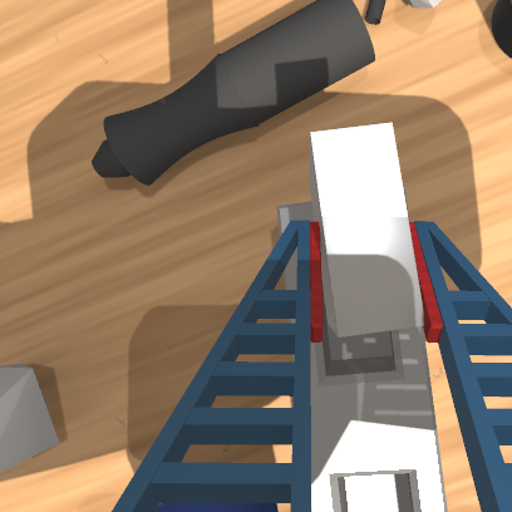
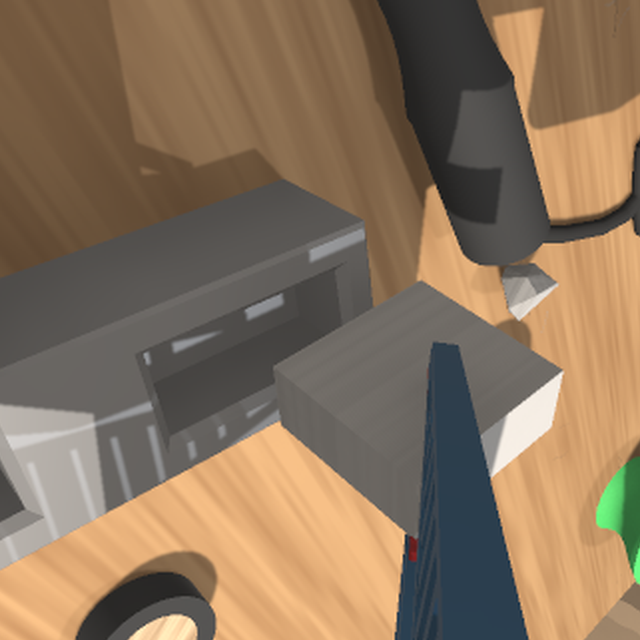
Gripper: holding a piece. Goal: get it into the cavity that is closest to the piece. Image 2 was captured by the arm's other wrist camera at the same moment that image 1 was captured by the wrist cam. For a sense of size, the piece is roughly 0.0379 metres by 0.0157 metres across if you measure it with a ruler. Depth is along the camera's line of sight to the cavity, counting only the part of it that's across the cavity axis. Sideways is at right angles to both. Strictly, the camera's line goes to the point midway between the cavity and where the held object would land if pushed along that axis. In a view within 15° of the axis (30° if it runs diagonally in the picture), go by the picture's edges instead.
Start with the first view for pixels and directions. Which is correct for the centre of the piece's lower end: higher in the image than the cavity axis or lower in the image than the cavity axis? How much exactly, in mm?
higher, 15.1 mm
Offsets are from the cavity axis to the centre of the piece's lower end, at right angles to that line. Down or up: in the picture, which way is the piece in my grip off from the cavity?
up
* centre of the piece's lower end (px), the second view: (352, 349)
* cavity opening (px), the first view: (351, 299)
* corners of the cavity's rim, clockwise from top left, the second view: (148, 358), (340, 273), (350, 351), (174, 441)
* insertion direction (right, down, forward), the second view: [-0.66, -0.43, 0.61]
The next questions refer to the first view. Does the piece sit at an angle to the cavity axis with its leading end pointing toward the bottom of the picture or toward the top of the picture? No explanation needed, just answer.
down
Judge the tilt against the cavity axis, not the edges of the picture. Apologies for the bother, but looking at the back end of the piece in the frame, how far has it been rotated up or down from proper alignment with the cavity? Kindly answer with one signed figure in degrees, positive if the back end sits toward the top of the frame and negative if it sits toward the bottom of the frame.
+5.5°
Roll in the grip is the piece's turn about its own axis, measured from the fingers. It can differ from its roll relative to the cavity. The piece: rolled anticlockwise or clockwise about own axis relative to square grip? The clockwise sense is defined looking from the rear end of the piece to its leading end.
anticlockwise
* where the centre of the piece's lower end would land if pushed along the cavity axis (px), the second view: (323, 329)
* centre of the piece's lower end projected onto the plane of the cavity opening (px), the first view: (349, 245)
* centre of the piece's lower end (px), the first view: (347, 245)
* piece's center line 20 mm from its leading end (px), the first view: (356, 236)
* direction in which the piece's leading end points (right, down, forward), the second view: [-0.72, -0.50, 0.48]
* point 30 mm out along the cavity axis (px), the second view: (350, 426)
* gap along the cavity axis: 10.2 mm
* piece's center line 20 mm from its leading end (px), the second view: (423, 402)
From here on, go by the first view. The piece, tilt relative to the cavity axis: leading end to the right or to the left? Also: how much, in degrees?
left, 7.7 degrees
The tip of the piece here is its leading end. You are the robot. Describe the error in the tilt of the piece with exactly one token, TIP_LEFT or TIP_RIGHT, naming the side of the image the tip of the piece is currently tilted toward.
TIP_LEFT
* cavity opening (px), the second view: (260, 354)
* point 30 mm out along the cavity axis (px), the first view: (346, 315)
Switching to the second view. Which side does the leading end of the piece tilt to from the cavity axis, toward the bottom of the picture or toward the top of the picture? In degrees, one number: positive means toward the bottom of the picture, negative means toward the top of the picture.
-0.9
